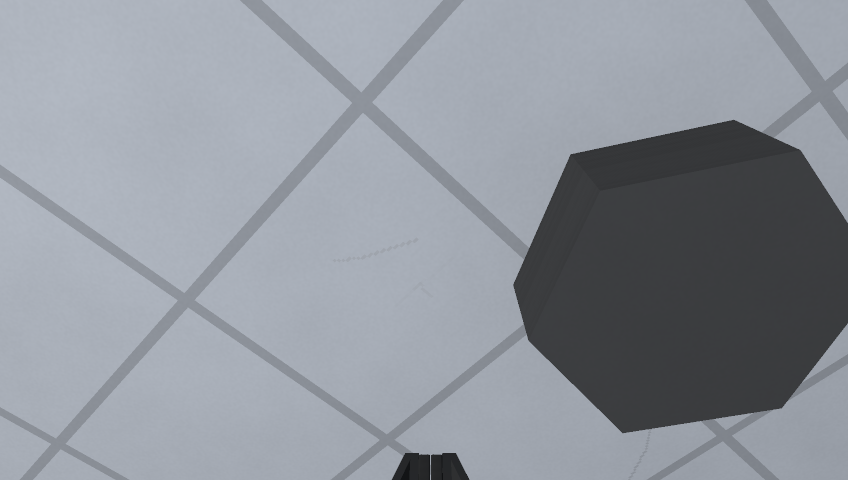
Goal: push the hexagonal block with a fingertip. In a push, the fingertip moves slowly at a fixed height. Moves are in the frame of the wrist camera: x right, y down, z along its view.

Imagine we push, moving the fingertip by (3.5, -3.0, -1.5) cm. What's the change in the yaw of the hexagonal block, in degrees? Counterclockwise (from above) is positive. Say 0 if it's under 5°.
0

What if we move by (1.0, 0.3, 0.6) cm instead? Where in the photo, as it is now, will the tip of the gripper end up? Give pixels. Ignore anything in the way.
(473, 471)
